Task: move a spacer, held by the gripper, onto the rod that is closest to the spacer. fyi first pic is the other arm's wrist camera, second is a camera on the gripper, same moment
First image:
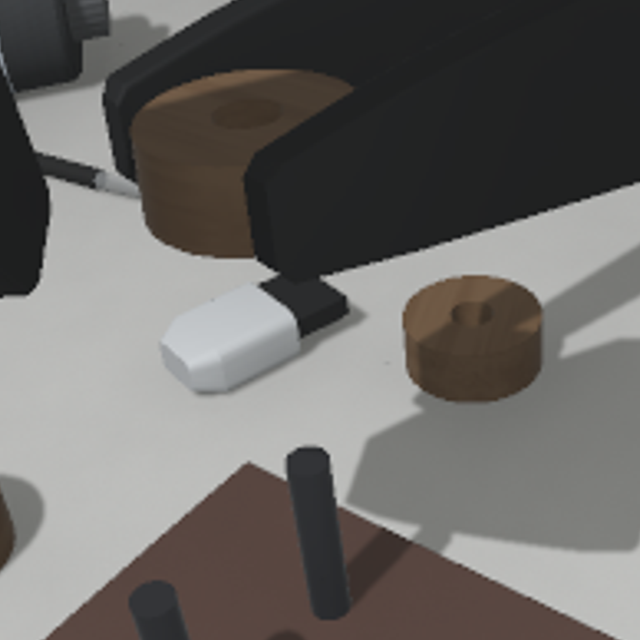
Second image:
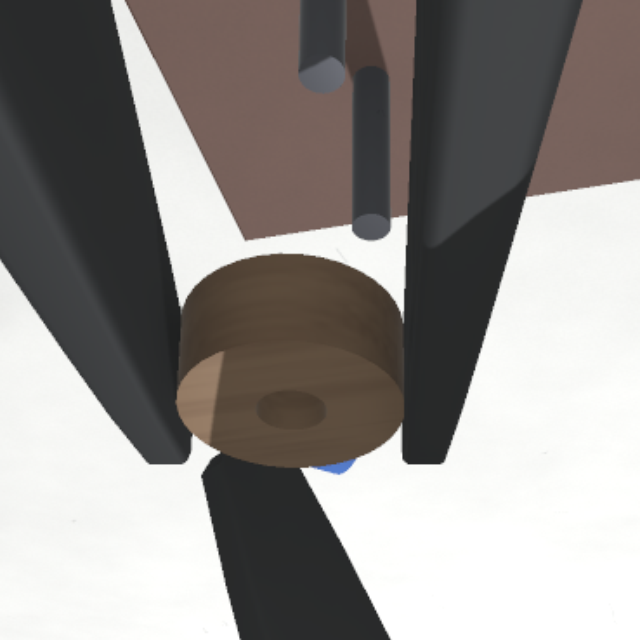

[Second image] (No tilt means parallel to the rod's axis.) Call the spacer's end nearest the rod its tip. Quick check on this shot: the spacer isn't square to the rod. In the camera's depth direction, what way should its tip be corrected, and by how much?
Toward the camera, 2°

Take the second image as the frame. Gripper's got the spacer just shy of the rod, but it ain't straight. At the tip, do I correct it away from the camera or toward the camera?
Toward

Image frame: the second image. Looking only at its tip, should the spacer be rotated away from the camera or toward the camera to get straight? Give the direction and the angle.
Toward the camera, 2°

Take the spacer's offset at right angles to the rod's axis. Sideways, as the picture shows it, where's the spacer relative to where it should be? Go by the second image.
Too far left
